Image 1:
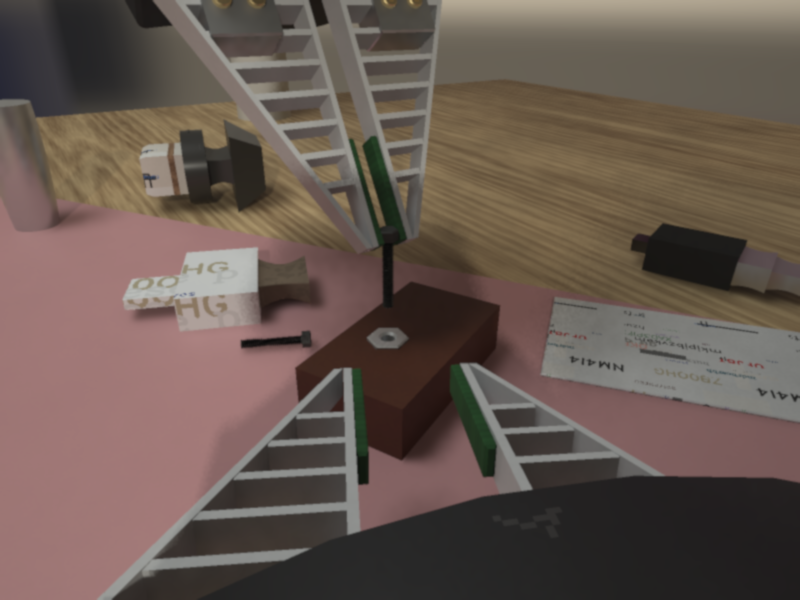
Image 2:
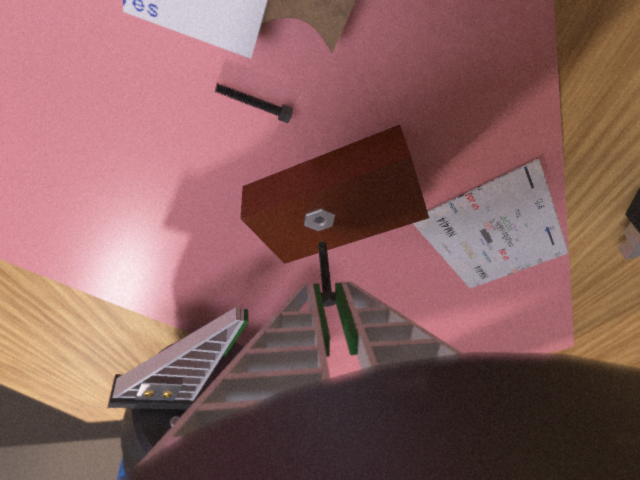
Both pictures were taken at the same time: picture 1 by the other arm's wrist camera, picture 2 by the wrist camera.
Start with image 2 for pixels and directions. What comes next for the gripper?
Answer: It's lined up and straight, so guide it straight in.
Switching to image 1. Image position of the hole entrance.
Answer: (387, 336)
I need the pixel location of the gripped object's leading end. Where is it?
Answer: (388, 306)
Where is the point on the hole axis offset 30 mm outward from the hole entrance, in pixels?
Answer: (387, 235)
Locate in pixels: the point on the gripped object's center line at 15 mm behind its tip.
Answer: (387, 254)
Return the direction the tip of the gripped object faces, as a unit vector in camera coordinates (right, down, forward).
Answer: [0.00, 0.88, 0.47]
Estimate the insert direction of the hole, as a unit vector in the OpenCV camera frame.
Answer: [-0.01, 0.88, 0.47]
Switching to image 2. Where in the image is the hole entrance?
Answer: (319, 221)
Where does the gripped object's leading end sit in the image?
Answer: (322, 243)
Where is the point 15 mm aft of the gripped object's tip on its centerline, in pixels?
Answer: (326, 282)
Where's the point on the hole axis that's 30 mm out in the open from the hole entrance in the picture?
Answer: (327, 298)
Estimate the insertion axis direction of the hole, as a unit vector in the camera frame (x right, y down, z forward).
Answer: [-0.08, -0.80, 0.60]
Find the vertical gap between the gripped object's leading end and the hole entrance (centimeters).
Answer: 0.96
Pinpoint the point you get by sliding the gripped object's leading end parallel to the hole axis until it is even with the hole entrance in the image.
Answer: (320, 221)
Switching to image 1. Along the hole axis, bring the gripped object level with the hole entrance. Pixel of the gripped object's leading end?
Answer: (388, 336)
